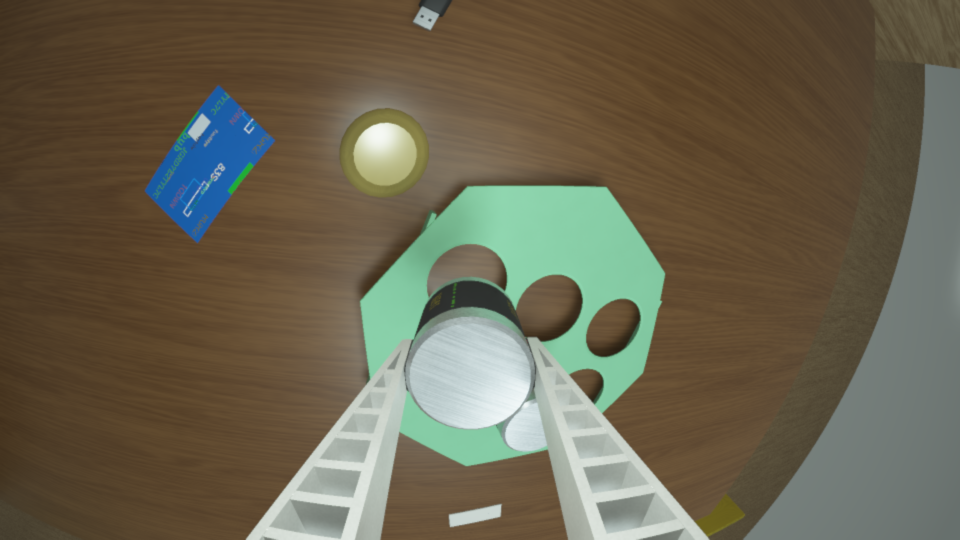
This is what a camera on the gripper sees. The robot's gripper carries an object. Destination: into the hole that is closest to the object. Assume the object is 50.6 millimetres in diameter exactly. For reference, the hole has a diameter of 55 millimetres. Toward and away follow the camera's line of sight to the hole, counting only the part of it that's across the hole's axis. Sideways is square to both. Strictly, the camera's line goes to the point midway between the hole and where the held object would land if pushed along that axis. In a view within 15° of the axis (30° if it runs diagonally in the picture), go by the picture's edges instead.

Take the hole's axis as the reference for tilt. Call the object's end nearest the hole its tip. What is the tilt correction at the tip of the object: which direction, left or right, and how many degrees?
Left, 8.5°
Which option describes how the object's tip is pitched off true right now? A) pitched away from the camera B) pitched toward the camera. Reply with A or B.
A
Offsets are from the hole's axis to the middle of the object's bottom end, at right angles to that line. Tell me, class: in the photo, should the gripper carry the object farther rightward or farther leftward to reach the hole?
It should carry it farther rightward.
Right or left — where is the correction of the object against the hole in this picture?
Right
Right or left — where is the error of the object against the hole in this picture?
Left
